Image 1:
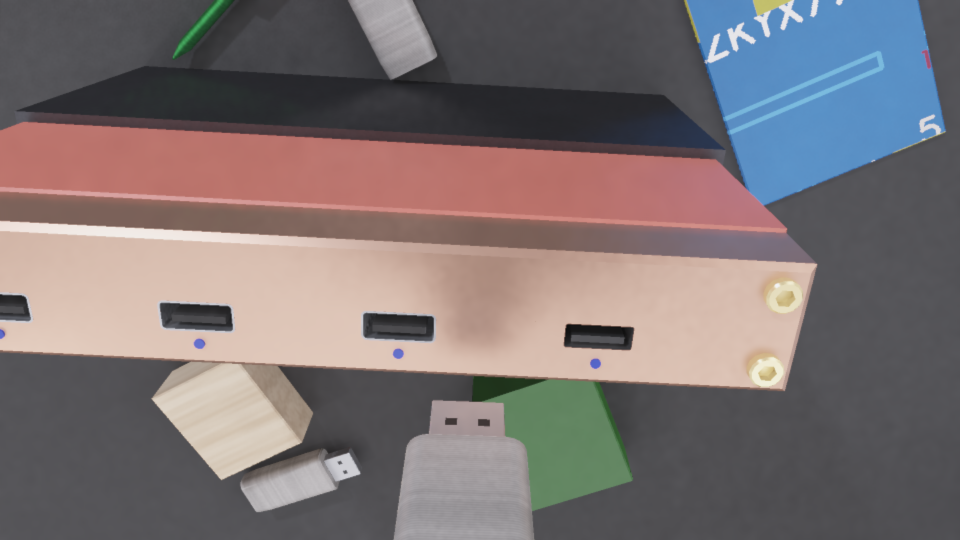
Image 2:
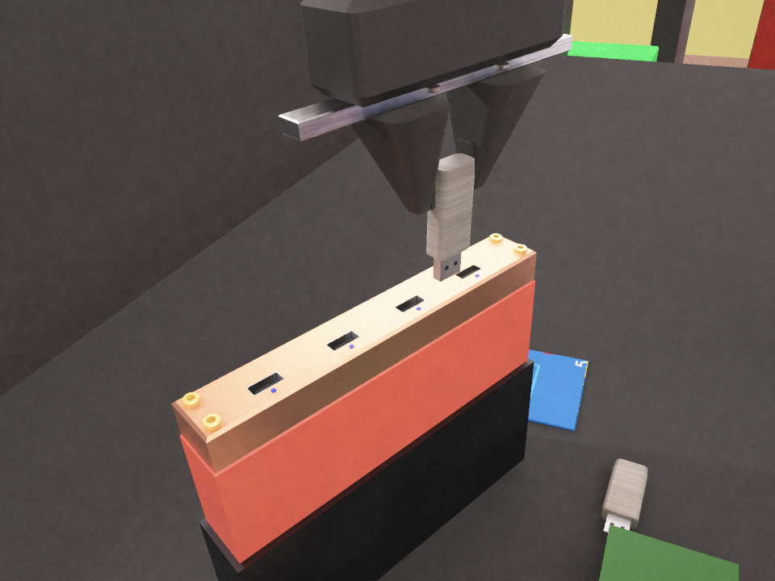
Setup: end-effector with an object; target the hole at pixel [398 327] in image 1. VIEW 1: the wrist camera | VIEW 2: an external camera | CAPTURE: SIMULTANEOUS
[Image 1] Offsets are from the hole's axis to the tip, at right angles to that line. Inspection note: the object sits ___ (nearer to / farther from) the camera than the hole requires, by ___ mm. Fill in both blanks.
Farther from, 7.3 mm

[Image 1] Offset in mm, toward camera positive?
-7.3 mm

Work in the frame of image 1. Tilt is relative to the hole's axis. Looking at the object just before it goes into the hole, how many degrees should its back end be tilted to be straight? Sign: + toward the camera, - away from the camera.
+2°

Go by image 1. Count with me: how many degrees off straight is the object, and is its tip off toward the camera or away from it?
2 degrees, toward the camera.

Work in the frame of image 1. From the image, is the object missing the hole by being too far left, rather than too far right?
No

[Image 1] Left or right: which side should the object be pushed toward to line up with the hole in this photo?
left
